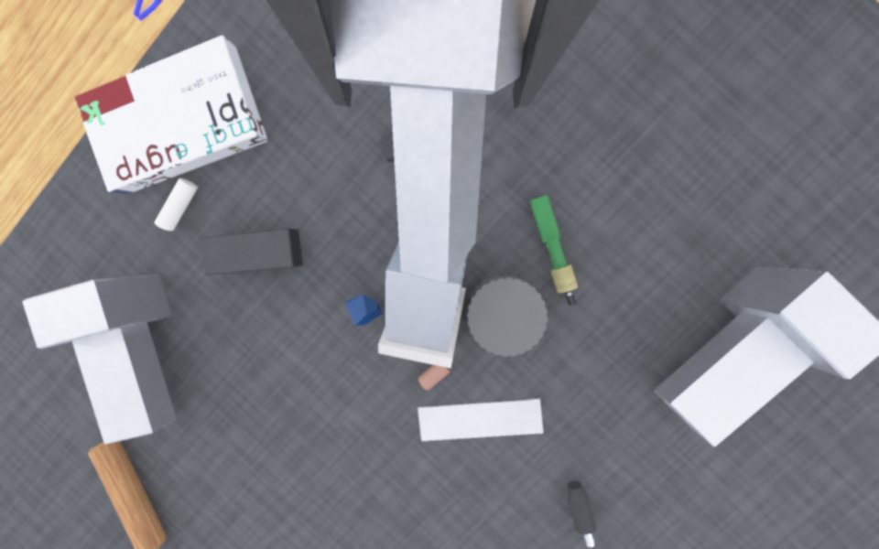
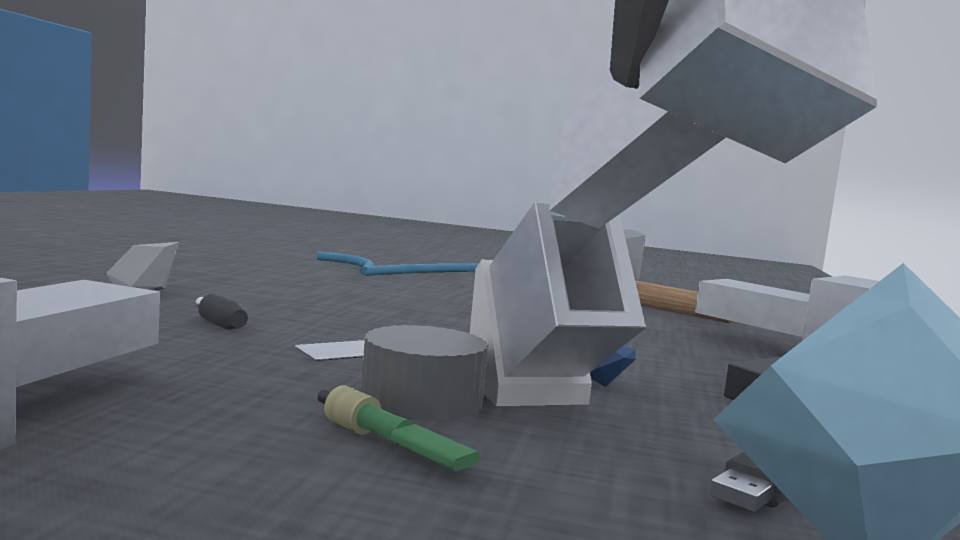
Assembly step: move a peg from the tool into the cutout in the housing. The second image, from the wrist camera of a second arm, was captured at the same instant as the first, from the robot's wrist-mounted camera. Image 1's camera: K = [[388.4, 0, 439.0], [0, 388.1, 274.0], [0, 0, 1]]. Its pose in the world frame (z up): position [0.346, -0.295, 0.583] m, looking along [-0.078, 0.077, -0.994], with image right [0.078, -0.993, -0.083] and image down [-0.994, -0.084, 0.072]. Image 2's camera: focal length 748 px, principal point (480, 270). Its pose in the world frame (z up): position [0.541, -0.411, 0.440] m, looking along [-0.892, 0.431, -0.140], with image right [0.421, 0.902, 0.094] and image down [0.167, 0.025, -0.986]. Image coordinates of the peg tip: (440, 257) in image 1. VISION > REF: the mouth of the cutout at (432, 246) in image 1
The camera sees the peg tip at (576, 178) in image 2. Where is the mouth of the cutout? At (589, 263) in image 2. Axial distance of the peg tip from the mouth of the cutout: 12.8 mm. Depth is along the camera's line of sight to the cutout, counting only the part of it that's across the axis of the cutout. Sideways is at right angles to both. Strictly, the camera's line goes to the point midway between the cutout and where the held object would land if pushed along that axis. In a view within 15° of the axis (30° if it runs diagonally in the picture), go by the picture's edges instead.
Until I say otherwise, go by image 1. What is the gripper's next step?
Tilt the peg's rear end 5° right and 7° toward the camera, pivoting on its tip. Roll it 13° counterclockwise, as seen from its rear end. Move the peg 3.6 mm left and 23.3 mm away from the camera. Then slide it straight in.
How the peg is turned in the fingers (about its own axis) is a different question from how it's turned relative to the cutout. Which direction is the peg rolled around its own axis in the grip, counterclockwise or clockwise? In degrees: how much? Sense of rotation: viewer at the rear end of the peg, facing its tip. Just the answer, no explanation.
23° clockwise
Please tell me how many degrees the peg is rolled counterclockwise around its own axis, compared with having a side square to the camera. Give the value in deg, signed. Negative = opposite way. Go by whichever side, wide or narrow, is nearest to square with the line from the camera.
-22
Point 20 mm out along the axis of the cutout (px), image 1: (437, 207)
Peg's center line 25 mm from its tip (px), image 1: (441, 195)
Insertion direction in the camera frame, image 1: [-0.10, 0.74, 0.66]
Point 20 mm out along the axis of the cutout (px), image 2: (619, 231)
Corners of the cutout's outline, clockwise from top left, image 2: (554, 218), (606, 222), (626, 309), (571, 308)
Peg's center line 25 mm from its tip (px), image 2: (623, 138)
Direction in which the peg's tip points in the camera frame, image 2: [-0.43, 0.35, 0.83]
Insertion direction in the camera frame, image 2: [-0.32, 0.46, 0.83]
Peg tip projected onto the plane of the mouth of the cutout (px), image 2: (560, 200)
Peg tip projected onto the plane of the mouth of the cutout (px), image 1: (437, 282)
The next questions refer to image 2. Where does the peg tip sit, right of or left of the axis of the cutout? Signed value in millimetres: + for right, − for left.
-20.1
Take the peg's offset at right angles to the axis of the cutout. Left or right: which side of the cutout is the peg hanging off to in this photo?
left
